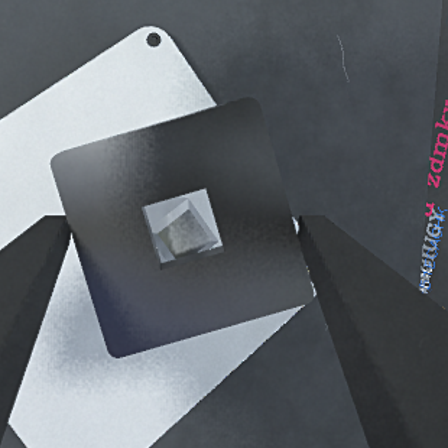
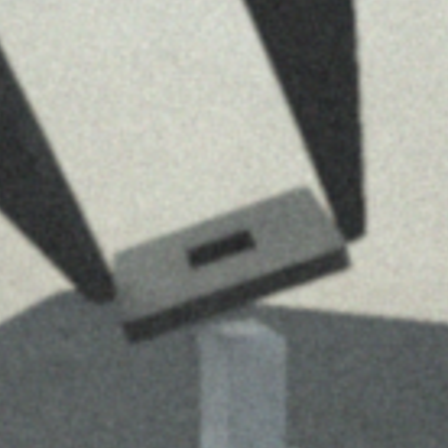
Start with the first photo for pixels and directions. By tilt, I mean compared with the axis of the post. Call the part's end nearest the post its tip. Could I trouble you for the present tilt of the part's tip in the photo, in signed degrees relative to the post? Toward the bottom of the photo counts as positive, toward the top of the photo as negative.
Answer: -14°
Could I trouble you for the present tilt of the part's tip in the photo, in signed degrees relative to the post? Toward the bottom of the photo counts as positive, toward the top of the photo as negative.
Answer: -14°
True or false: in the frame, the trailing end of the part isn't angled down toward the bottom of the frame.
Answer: False
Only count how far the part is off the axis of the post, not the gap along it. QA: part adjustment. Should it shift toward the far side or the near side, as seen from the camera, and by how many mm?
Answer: Far side, 4.4 mm
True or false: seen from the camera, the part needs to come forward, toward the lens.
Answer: False
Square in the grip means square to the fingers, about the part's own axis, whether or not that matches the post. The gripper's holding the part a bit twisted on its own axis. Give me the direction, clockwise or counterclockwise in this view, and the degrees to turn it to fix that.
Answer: Clockwise, 16°
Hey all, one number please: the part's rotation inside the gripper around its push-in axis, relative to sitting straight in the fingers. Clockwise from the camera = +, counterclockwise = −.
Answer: -16°
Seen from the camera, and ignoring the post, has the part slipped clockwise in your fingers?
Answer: No
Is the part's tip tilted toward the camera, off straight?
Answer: No.
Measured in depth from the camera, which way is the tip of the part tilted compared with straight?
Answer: Away from the camera
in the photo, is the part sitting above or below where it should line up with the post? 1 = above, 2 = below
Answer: 1
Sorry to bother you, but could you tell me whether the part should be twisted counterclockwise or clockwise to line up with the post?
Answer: Counterclockwise
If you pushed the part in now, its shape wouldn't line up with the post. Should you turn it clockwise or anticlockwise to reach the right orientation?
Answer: Turn it anticlockwise.
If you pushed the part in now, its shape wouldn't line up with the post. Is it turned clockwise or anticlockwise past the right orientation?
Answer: It's turned clockwise past it.
